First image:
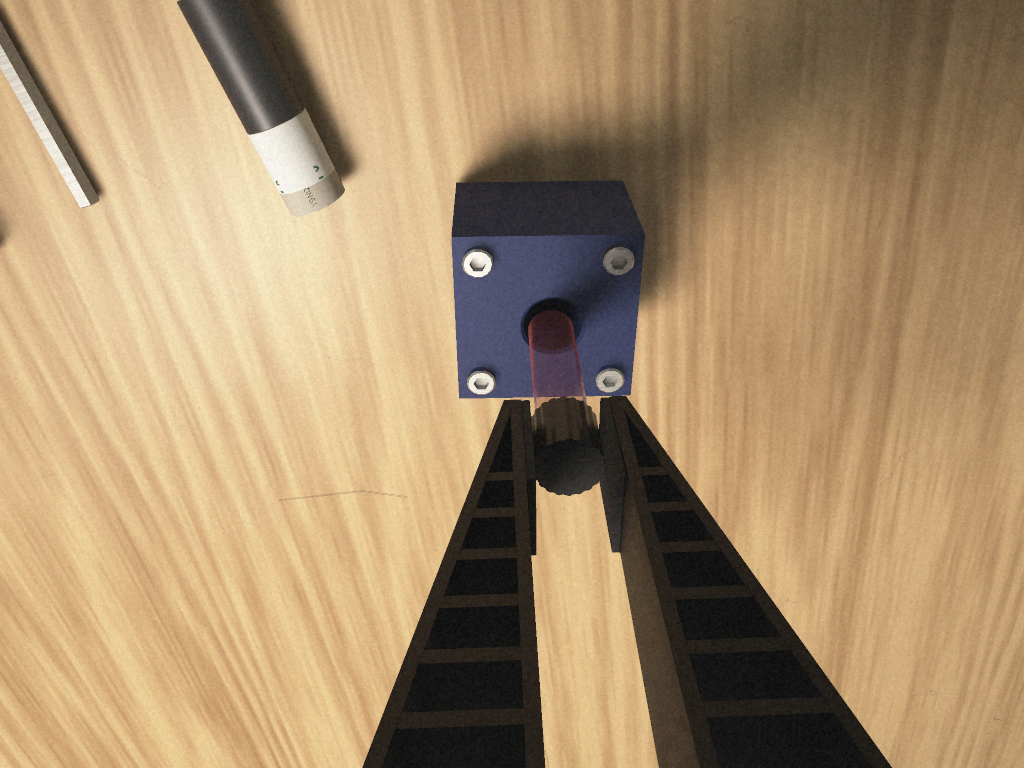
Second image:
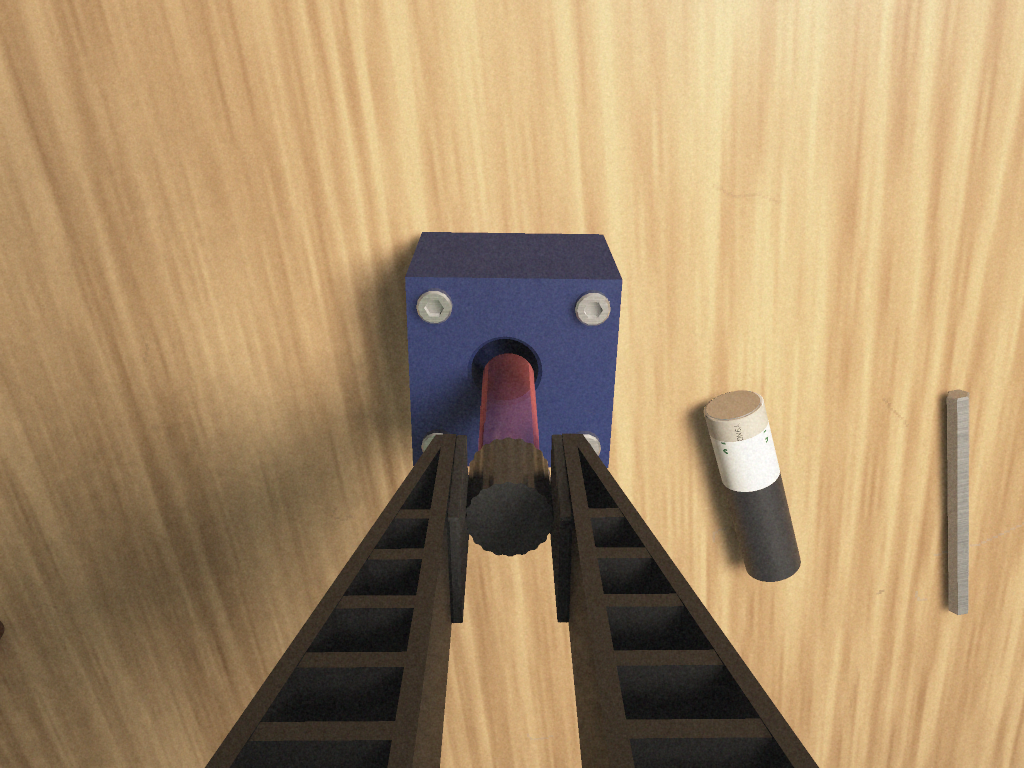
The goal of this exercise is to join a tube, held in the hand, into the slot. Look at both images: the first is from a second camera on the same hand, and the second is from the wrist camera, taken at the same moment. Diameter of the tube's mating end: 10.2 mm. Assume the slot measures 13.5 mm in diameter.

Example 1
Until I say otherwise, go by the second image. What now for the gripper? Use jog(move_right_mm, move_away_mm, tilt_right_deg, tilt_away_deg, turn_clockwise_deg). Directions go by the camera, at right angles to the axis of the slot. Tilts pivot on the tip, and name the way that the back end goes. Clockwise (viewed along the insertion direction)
jog(-0.7, -0.2, 0, 0, 0)
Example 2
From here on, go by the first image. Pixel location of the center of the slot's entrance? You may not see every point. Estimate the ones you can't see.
(553, 326)
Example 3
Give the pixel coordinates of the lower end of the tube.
(550, 328)
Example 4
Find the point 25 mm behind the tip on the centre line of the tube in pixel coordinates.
(558, 388)
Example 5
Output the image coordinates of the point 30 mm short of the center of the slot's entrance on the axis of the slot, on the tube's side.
(563, 400)
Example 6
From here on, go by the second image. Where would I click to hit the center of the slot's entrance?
(504, 371)
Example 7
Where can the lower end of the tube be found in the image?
(508, 375)
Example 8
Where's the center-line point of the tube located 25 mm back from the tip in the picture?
(508, 435)
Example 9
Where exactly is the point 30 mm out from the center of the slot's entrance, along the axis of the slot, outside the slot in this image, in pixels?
(504, 444)
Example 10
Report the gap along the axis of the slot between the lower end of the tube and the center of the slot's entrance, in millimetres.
1.2
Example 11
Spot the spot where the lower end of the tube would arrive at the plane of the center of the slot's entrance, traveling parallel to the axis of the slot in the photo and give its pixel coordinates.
(508, 372)
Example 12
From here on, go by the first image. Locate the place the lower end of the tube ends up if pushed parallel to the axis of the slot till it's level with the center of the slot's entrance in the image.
(550, 325)
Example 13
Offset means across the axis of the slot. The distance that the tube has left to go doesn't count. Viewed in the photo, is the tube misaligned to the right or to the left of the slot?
Left
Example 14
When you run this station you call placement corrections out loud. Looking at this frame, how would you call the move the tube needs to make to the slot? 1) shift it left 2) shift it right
2
